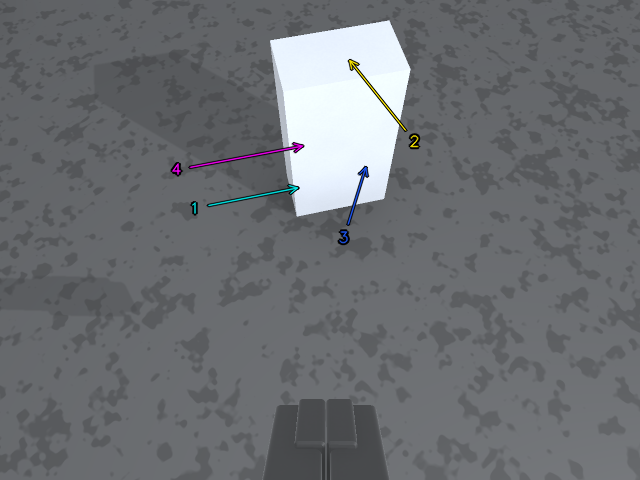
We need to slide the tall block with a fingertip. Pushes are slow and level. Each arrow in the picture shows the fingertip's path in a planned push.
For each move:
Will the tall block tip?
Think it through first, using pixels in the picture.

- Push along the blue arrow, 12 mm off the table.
Center of mass: (336, 132)
Path: (348, 224) to (365, 167)
The push is 12 mm up, and the edge of the base is 14 mm past the center of mass.
Tipping takes table friction over about 1.2, and most tables have less.
Answer: No
